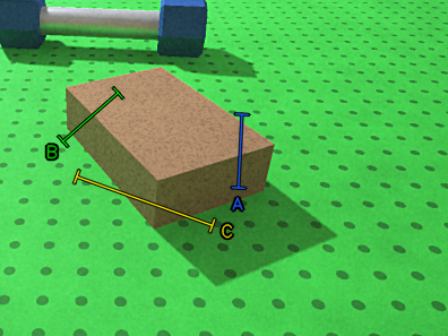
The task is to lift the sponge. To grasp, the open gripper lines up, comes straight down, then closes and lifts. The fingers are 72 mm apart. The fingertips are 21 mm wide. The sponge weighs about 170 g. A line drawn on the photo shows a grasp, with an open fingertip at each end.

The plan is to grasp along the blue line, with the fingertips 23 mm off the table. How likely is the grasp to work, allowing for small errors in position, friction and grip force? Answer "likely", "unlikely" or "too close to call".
unlikely
